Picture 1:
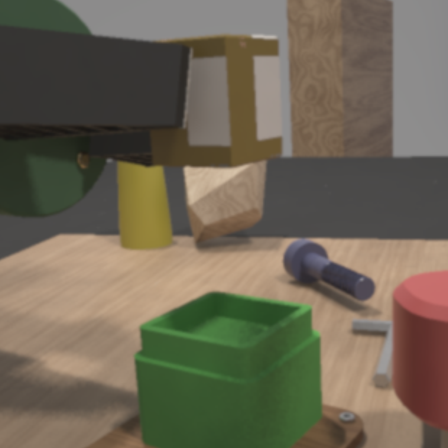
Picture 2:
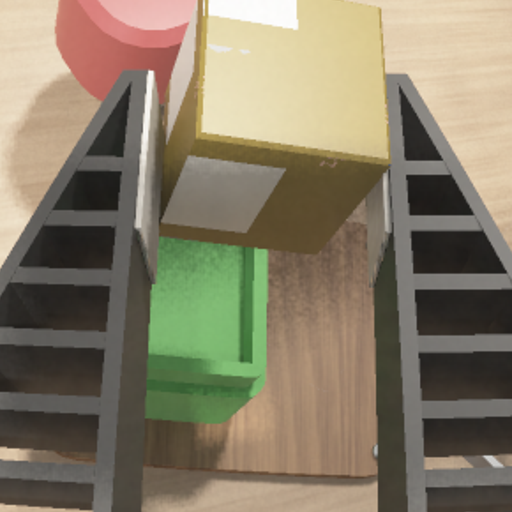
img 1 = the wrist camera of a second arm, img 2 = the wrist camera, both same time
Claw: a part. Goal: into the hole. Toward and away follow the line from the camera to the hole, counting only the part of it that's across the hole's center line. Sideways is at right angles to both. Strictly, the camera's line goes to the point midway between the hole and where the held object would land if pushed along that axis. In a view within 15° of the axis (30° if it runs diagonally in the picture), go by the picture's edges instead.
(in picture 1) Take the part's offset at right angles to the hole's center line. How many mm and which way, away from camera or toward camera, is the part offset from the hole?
2.0 mm toward the camera.
